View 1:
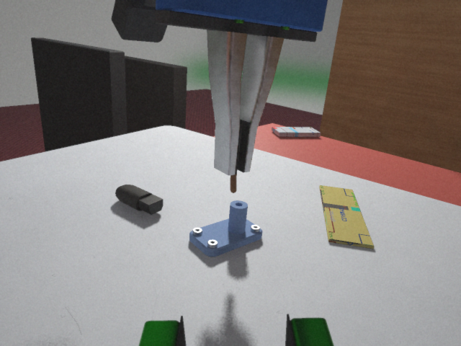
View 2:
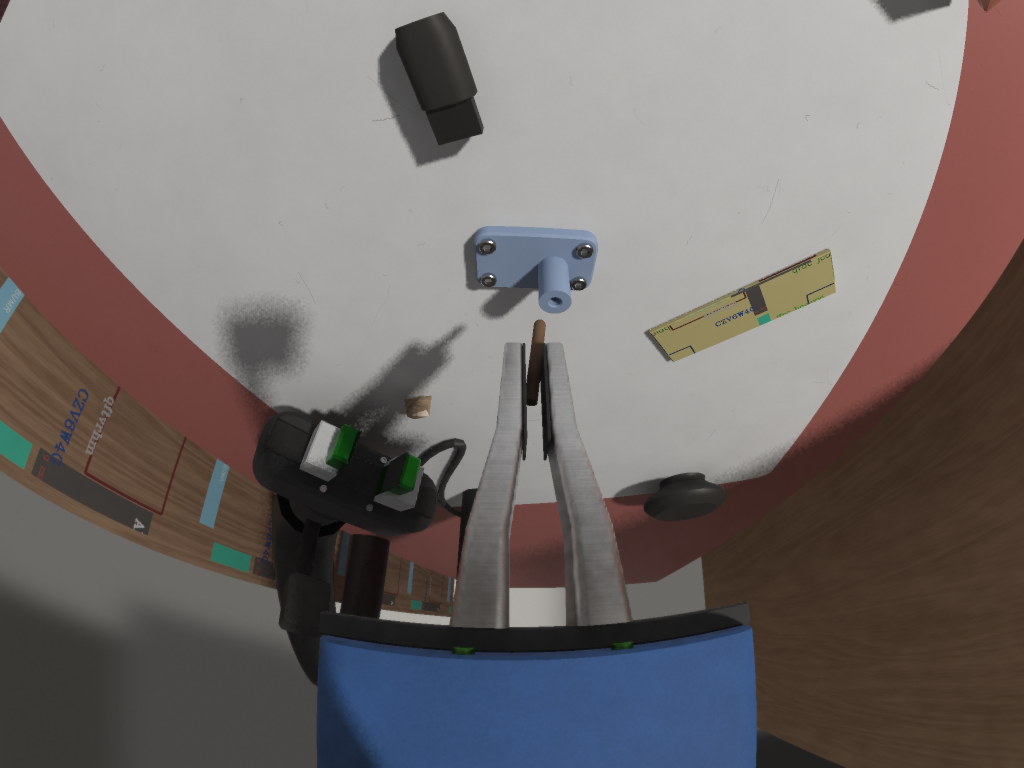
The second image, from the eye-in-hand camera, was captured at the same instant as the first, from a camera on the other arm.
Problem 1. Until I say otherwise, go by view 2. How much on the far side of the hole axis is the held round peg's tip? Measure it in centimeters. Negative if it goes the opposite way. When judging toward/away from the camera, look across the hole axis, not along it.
-0.10
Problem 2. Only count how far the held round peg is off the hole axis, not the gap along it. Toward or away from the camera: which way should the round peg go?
Away from the camera
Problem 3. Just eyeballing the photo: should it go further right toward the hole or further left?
It should go further right.
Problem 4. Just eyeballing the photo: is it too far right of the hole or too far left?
It's too far left.
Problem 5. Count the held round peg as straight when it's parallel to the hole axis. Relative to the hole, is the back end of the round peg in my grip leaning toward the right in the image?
No
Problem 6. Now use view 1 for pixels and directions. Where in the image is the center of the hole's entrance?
(239, 204)
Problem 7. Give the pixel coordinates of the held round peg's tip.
(233, 192)
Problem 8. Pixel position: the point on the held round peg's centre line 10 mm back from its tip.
(233, 179)
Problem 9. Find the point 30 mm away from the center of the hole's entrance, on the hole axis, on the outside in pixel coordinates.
(243, 163)
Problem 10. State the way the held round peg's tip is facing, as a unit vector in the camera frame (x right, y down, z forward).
[0.00, 0.90, 0.44]
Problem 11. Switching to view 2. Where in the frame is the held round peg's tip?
(540, 321)
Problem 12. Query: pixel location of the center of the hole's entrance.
(555, 302)
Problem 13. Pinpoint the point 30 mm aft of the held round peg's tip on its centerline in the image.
(531, 393)
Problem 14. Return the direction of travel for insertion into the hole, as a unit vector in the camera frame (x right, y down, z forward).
[0.03, -0.83, 0.55]
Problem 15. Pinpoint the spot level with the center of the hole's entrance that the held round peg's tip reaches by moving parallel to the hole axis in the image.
(539, 300)
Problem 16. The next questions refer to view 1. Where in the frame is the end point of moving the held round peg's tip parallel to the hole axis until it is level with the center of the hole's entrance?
(232, 206)
